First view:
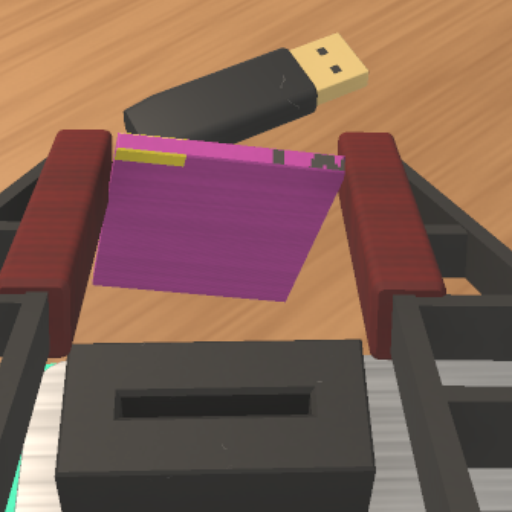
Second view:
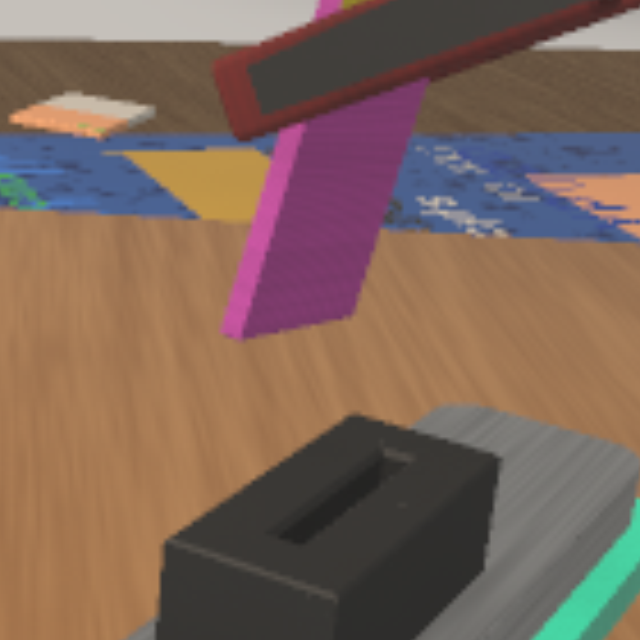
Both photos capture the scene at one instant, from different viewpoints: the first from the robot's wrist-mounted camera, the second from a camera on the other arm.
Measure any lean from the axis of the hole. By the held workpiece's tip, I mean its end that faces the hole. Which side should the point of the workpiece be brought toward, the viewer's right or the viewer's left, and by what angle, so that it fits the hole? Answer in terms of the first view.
The viewer's right, 8.9°
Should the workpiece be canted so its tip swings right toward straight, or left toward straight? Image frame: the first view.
Right
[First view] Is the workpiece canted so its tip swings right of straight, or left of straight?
Left
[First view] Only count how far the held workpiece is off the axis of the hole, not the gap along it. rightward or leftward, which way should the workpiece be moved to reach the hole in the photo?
rightward
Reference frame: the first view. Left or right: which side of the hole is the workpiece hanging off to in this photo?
left
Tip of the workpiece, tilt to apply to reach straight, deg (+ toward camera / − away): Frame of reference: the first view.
7.7°
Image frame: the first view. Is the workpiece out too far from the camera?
Yes
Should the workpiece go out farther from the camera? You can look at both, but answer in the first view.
No
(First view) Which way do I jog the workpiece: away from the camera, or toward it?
toward
